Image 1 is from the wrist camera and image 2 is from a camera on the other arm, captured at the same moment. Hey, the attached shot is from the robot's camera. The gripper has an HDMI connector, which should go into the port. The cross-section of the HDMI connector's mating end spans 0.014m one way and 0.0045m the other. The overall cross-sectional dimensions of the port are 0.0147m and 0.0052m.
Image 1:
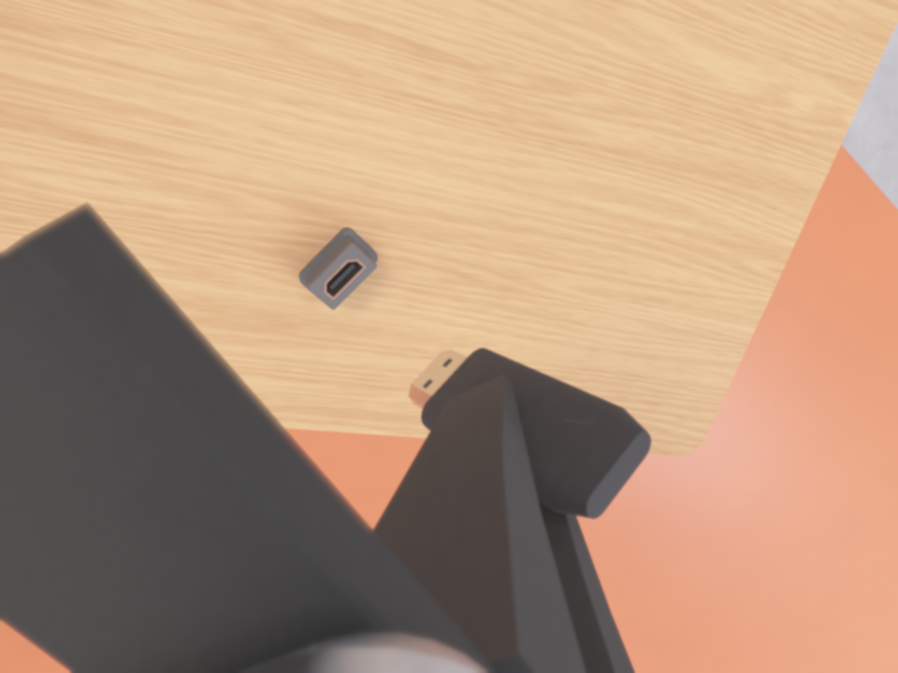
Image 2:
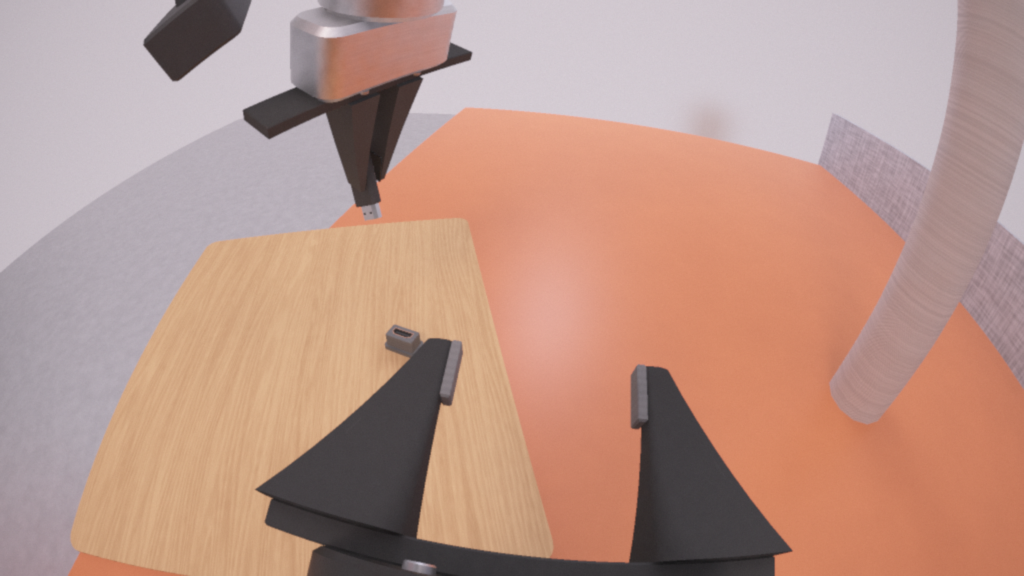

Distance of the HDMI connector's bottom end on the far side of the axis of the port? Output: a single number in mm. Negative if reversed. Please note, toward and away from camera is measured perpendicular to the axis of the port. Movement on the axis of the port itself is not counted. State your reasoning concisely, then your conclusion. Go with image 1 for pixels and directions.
Image 1: tip at [430, 373], port at [342, 277]
Image 2: tip at [372, 219], port at [402, 333]
Let g be the gap along the axis, d the offset away from image 1's camera, and s the offset to the right in image 1
s ≈ 10.2 mm
In image 1 it looks 25.7 mm out along the axis: 0.35 g + 0.93 d - 0.06 s = 25.7
In image 2 it looks 69.5 mm out along the axis: 0.75 g + 0.33 d + 0.58 s = 69.5
Solving: g = 86.7 mm, d = -4.3 mm
Answer: -4.3
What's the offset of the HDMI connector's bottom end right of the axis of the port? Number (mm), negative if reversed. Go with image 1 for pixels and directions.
10.2
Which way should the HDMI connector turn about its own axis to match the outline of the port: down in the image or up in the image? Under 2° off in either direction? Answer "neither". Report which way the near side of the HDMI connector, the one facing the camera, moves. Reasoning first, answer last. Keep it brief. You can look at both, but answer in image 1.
Across its tip, its midline runs from [408, 397] to [452, 350]
Matched to the port, that would run from [411, 400] to [449, 347]
So it's rolled about 11° up in the image
Answer: down
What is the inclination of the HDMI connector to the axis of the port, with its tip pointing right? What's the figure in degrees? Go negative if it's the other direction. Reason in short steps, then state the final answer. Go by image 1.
Tip at [430, 373]
50 mm back along its center line: [618, 473]
If it were straight, that would be at [516, 531]
The difference has a component of 121.3 px right
At about 6.56 px/mm, that's 121.3 / 6.56 = 18.5 mm
Its tail end leans asin(18.5 / 50) = 22° that way, so its tip points left
Answer: -22
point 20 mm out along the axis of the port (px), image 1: [351, 298]
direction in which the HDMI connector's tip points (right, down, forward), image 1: [-0.61, -0.27, 0.75]
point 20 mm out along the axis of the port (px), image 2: [398, 311]
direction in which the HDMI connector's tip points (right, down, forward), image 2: [0.19, 0.93, 0.32]
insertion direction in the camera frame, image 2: [-0.05, 0.81, 0.59]
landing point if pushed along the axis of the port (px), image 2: [389, 328]
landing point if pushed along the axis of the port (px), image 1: [365, 254]
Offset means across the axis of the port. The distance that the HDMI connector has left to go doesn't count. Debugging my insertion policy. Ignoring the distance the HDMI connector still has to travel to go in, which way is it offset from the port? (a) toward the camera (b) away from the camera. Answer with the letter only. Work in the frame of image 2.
b
